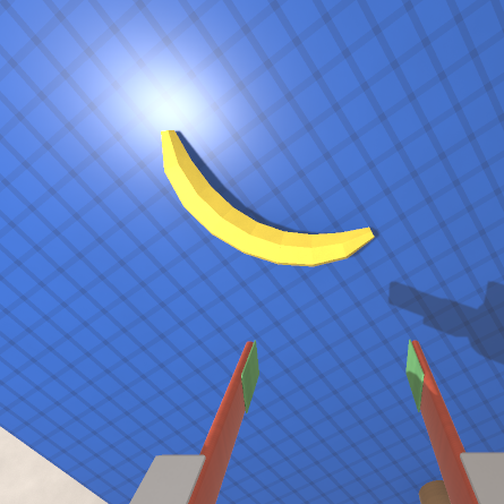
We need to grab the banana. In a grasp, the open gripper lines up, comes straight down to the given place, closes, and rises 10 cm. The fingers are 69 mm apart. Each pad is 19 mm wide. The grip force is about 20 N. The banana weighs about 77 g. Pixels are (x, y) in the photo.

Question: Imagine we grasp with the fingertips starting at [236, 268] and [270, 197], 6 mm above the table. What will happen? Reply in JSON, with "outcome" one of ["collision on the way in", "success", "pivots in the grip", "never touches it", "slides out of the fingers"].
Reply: {"outcome": "success"}
